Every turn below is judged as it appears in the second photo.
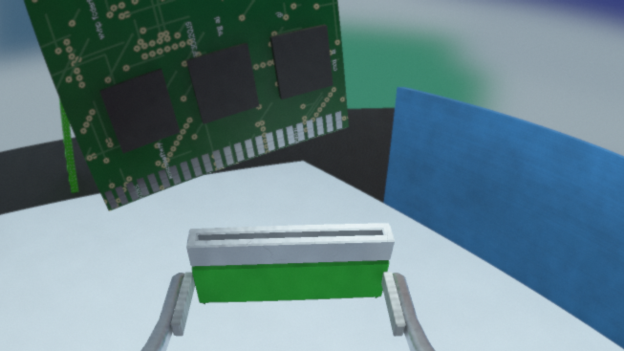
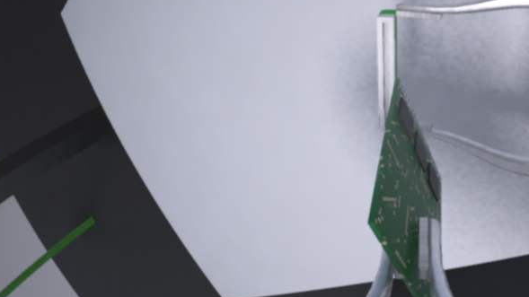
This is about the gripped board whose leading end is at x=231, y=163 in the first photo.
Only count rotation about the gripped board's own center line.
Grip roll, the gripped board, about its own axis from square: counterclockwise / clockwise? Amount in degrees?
Counterclockwise, 21°
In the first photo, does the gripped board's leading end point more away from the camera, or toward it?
Away
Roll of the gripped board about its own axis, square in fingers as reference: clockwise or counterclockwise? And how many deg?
Counterclockwise, 21°
